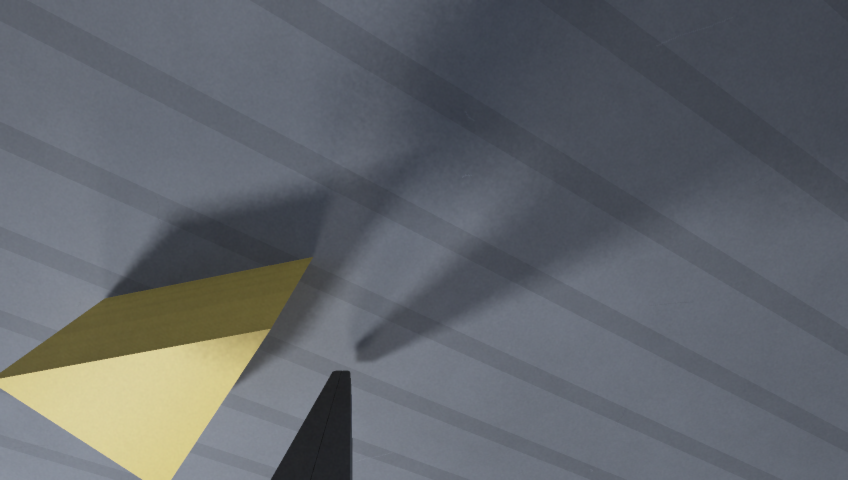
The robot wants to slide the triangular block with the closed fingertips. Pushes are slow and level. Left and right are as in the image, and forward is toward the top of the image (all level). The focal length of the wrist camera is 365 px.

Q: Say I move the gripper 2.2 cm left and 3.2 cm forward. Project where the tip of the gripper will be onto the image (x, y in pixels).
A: (248, 288)

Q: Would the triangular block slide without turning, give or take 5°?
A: No.
